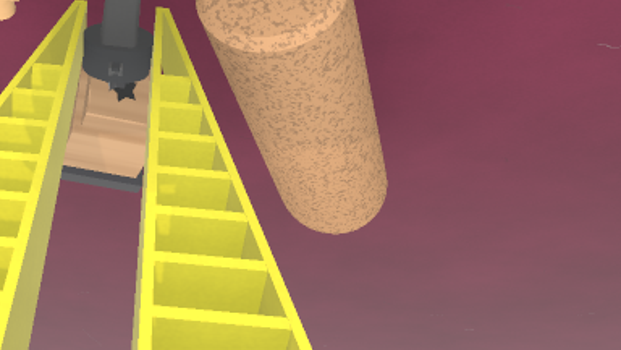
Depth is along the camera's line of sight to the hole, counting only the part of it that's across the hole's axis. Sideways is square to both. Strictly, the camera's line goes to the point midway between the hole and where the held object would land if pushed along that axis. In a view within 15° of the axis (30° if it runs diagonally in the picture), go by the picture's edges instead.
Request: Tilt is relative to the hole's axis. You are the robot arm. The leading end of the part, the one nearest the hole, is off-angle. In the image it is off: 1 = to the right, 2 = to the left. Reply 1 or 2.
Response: 1
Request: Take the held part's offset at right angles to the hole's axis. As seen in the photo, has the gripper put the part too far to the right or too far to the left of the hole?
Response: It has put it too far to the left.
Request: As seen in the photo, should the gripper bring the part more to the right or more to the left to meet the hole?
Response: It should bring it more to the right.
